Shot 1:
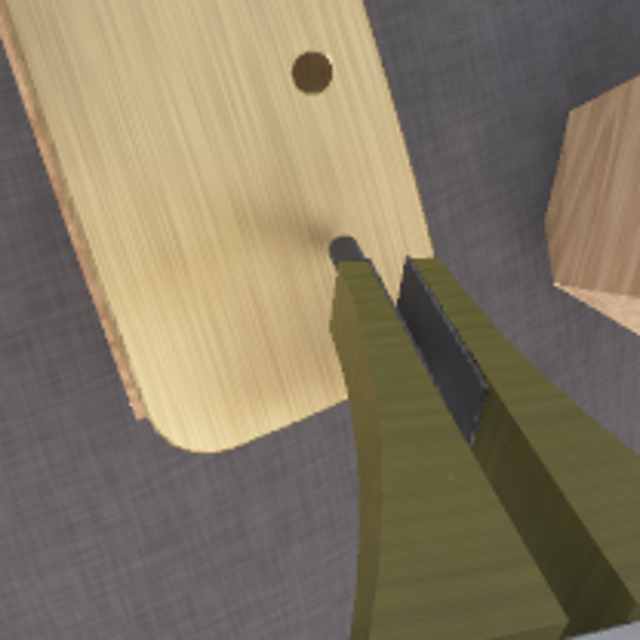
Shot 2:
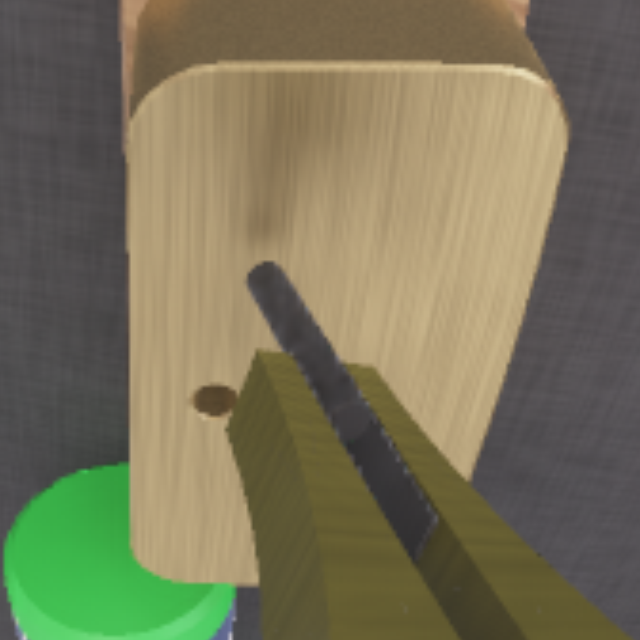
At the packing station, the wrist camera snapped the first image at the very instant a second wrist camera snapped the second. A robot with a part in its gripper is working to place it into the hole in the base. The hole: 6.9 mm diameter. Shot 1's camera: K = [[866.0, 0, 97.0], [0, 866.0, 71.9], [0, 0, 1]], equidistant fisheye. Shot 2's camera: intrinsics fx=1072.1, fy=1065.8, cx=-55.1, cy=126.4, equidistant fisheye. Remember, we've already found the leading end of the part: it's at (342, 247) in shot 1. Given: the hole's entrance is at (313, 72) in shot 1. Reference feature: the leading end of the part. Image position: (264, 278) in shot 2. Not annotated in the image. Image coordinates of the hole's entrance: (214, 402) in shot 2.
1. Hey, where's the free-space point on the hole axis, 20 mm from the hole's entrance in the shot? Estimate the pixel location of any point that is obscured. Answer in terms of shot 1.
(366, 75)

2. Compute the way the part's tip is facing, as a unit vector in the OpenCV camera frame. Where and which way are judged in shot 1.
[0.00, -0.31, 0.95]

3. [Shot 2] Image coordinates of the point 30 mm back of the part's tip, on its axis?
(341, 408)

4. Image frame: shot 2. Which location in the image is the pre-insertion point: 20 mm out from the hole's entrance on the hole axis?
(213, 513)

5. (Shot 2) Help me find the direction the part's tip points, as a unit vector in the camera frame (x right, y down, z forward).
[0.00, -0.31, 0.95]

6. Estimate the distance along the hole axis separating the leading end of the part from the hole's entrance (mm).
3.8 mm

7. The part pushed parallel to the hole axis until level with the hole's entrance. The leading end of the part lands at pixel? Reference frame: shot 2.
(263, 258)

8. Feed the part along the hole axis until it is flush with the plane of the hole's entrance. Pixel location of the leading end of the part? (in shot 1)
(333, 243)

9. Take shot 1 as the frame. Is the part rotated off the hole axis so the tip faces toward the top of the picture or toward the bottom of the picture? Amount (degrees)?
Can't tell exactly from this view: somewhere between 36° up and 7° up. A closer look or another angle would help.

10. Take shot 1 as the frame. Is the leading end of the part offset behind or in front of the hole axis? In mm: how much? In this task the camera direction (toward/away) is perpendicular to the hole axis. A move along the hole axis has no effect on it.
Behind, 12.0 mm

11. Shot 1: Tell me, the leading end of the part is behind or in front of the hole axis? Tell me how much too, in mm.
Behind, 12.0 mm

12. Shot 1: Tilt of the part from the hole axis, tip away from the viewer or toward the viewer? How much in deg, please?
Can't tell exactly from this view: probably between 9° toward and 21° away. A closer look or another angle would help.
